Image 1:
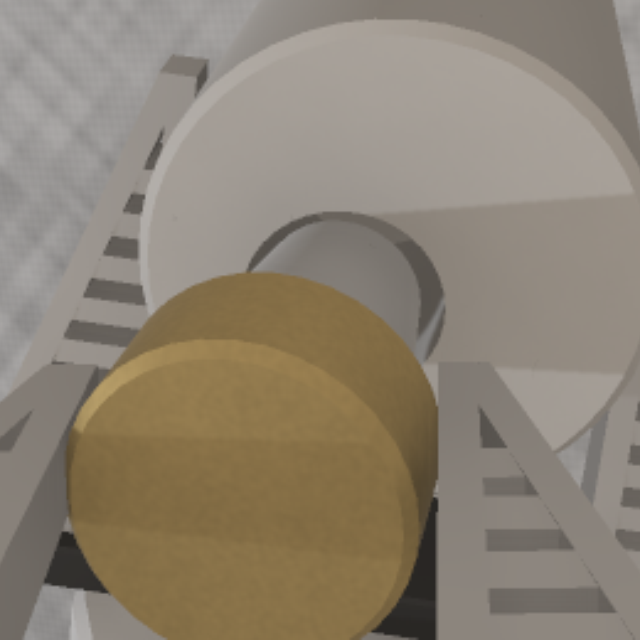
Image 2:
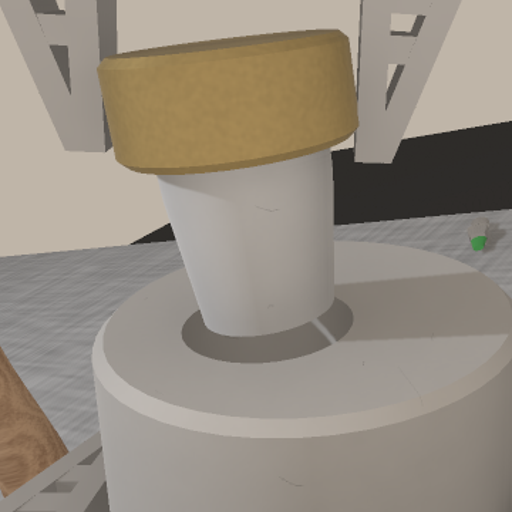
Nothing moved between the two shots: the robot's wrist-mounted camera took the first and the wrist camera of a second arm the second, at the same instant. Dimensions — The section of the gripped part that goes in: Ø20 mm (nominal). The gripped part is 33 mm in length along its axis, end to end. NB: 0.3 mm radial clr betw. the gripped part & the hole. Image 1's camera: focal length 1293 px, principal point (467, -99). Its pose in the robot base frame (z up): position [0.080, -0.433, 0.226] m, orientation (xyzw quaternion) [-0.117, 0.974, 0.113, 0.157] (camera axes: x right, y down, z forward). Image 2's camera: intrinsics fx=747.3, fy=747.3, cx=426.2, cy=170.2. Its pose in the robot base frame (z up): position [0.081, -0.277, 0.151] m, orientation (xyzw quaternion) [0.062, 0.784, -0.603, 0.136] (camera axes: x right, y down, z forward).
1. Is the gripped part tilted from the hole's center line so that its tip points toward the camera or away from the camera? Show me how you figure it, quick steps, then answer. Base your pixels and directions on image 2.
If it were straight, the gripped part would be seen about 66° from end-on
It's seen about 68° from end-on
Its tail end leans 68 - 66 = 2° away from the camera, so its tip points toward the camera
=> toward
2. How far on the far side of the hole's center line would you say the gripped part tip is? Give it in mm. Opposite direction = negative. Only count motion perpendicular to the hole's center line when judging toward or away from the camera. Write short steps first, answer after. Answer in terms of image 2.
Image 2: tip at (270, 306), hole at (269, 321)
Image 1: tip at (341, 295), hole at (342, 305)
Let g be the gap along the axis, d the offset away from image 2's camera, and s the offset to the right in image 2
s ≈ 0.2 mm
In image 2 it looks 1.8 mm out along the axis: 0.91 g + 0.43 d = 1.8
In image 1 it looks -0.9 mm out along the axis: 0.53 g - 0.8 d - 0.29 s = -0.9
Solving: g = 1.1 mm, d = 1.8 mm
=> 1.8
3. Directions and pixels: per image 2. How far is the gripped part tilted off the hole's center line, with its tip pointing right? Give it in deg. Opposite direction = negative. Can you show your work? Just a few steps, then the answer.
Tip at (270, 306)
30 mm back along its center line: (229, 66)
If it were straight, that would be at (257, 65)
The difference has a component of 27.5 px left
At about 8.95 px/mm, that's 27.5 / 8.95 = 3.1 mm
Its tail end leans asin(3.1 / 30) = 6° that way, so its tip points right
=> 6
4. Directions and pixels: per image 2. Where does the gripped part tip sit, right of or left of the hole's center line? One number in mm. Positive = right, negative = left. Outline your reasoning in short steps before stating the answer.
Tip at (270, 306), hole at (269, 321)
Gap along the axis ≈ 1.2 mm
Pushed straight in, it lands at (270, 315)
Its miss has a component of 1.7 px right
Scale that way ≈ 8.27 px/mm
Offset = 1.7 / 8.27 = 0.2 mm
=> 0.2
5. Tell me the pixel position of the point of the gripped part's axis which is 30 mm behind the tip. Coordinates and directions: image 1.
(244, 492)
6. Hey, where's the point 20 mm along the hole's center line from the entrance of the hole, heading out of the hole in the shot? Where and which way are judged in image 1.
(309, 430)
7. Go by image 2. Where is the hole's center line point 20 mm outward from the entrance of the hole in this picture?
(260, 163)
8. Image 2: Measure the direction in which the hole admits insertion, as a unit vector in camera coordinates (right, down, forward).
[0.00, 0.97, 0.25]
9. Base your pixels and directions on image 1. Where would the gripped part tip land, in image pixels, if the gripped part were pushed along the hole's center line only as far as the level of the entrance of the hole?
(342, 289)
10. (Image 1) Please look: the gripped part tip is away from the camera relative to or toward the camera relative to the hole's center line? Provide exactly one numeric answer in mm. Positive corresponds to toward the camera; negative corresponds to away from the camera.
1.7
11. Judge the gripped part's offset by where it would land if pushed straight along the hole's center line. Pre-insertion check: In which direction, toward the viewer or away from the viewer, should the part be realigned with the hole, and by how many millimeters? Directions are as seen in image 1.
Away from the viewer, 1.7 mm
